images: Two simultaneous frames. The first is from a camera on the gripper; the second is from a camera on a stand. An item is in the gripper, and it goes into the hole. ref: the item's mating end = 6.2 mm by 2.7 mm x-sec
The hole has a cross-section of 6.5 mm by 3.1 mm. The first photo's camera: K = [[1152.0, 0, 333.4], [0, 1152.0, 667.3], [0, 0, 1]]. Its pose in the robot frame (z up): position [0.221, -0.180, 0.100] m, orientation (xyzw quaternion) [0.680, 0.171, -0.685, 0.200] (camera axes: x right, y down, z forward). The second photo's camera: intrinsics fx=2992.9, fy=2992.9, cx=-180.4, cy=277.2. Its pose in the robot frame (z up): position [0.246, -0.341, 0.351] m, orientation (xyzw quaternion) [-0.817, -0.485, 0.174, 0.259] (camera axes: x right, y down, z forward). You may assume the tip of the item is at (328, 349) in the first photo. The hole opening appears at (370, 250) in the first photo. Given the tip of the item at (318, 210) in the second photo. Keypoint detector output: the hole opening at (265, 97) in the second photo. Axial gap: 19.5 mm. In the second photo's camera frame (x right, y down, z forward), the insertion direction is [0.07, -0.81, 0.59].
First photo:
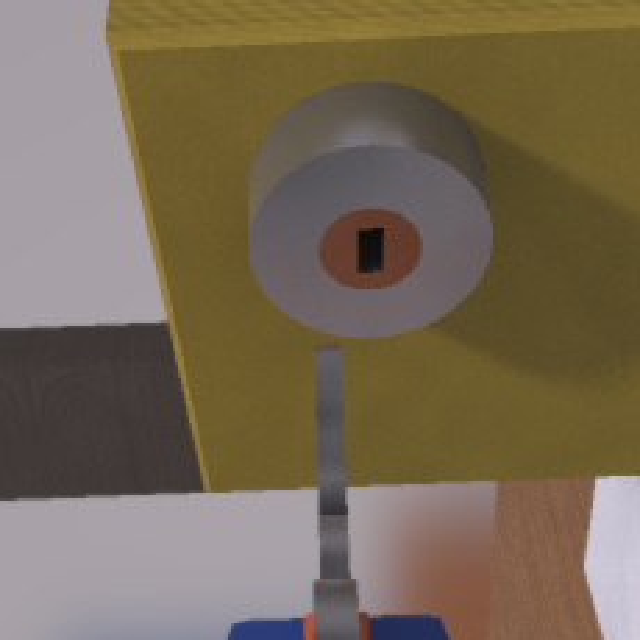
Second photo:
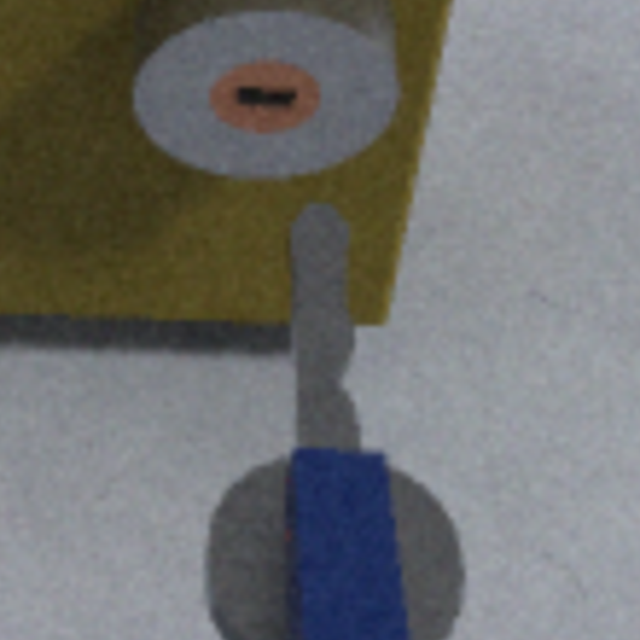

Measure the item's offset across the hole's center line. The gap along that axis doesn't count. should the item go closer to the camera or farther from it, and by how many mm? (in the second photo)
farther from the camera, 4.7 mm
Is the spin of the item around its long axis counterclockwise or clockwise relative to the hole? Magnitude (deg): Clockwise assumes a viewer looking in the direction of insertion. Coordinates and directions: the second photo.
Clockwise, 1 degree
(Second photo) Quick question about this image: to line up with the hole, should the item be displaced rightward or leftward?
It should be displaced leftward.
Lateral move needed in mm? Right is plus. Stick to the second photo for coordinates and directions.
-5.3 mm
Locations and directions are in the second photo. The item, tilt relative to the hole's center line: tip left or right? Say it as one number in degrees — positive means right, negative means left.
0
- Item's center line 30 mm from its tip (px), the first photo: (335, 589)
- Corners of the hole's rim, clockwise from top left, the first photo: (357, 229), (383, 228), (383, 271), (357, 272)
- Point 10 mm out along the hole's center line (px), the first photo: (373, 313)
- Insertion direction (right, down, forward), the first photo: [-0.03, -0.88, 0.47]
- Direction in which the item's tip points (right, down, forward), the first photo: [-0.03, -0.88, 0.47]
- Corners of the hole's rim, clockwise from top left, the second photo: (236, 87), (296, 89), (293, 107), (234, 105)
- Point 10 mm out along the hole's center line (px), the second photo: (267, 168)
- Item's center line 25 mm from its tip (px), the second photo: (326, 409)
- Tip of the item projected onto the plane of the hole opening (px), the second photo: (313, 67)
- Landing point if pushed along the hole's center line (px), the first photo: (324, 220)
